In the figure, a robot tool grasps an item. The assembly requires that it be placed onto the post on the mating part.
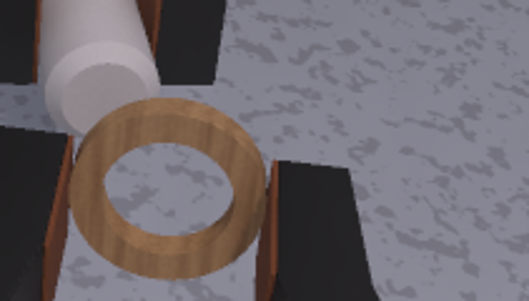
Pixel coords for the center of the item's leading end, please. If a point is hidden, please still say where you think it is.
(169, 182)
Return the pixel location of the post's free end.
(104, 100)
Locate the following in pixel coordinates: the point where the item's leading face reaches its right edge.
(265, 167)
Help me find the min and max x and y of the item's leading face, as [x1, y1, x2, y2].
[73, 96, 266, 261]
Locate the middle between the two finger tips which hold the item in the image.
(167, 197)
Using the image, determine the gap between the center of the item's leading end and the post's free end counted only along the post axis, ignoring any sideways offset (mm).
16.3 mm
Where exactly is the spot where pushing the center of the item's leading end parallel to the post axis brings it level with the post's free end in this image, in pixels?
(148, 109)
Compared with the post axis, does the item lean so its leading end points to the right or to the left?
right
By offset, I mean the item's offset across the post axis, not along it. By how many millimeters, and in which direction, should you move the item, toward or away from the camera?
3.2 mm toward the camera
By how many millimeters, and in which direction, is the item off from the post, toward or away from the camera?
3.2 mm away from the camera
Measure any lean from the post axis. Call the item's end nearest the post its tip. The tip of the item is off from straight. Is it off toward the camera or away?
away
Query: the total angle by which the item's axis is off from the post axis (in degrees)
14 degrees
